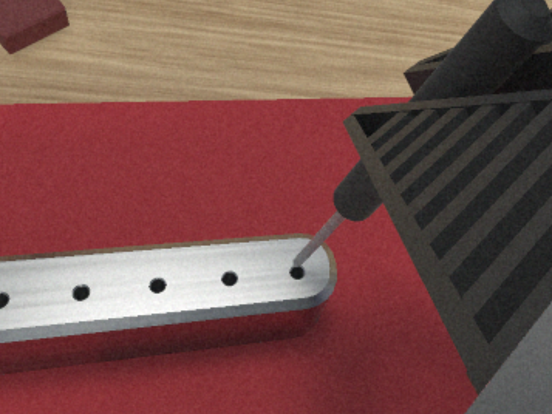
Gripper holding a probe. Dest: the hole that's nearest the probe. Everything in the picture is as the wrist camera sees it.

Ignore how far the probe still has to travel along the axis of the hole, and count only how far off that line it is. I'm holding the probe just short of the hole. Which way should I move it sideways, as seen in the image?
Right.
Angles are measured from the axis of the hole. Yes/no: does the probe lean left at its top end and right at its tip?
no
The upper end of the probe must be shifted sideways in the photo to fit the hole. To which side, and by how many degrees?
Left, 11°
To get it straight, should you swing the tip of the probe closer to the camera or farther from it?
farther
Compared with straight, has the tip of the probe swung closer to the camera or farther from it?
closer
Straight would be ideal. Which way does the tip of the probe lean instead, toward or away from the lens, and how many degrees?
Toward the lens, 4°
